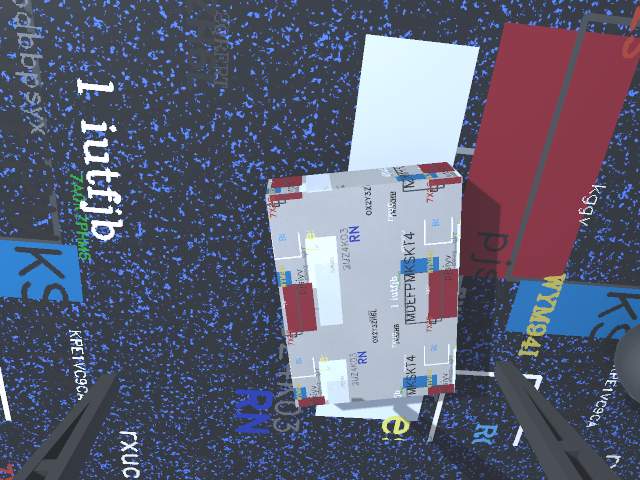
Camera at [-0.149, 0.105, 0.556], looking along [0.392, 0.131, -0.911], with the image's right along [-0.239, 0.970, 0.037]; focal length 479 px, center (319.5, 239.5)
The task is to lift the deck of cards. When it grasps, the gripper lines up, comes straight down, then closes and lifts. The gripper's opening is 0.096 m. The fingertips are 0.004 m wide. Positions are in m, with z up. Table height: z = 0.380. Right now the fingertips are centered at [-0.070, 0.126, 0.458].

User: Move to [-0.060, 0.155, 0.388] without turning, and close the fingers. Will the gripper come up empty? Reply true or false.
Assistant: false

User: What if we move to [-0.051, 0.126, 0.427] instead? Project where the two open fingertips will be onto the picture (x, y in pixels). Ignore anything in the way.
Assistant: [147, 359] and [439, 350]

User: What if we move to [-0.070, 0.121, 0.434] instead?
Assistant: [132, 322] and [452, 312]
